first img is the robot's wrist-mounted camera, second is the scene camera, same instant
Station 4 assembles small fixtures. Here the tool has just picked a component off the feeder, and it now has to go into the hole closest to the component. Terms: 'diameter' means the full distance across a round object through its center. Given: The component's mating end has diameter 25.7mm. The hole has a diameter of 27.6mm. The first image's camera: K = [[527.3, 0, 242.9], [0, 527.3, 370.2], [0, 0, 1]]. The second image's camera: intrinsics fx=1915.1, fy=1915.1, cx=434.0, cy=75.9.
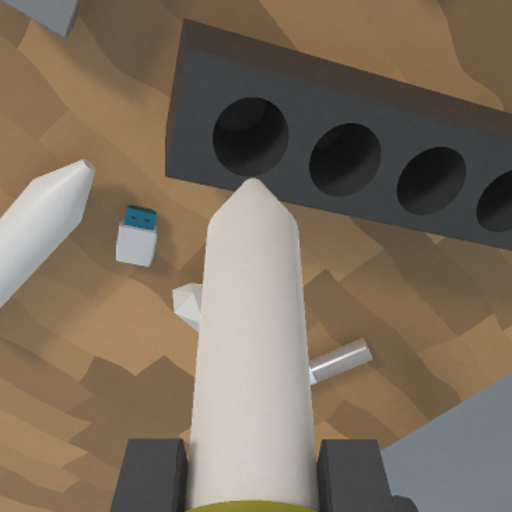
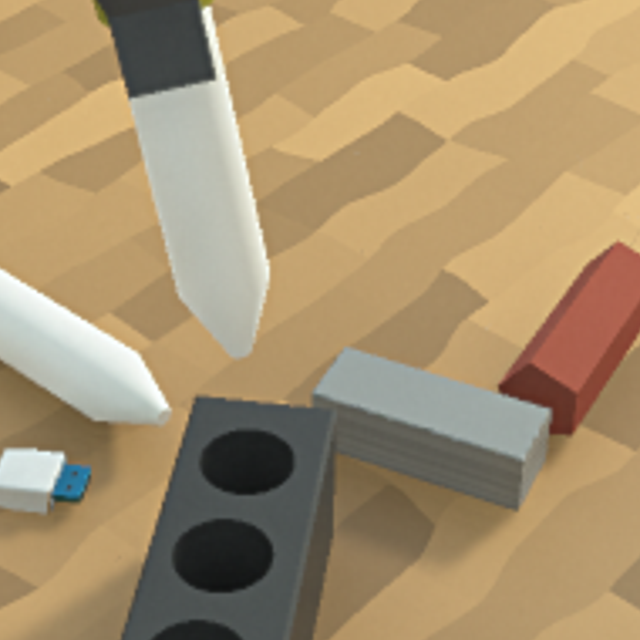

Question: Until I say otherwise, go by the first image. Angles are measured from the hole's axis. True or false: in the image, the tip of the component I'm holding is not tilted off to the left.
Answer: True

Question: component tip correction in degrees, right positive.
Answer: -10

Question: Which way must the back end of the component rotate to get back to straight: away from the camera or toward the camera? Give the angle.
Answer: Toward the camera, 8°

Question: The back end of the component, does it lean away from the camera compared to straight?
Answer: Yes

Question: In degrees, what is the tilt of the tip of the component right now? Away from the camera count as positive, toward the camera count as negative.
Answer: -8°

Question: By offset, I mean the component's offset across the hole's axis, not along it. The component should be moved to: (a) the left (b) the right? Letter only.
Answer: b
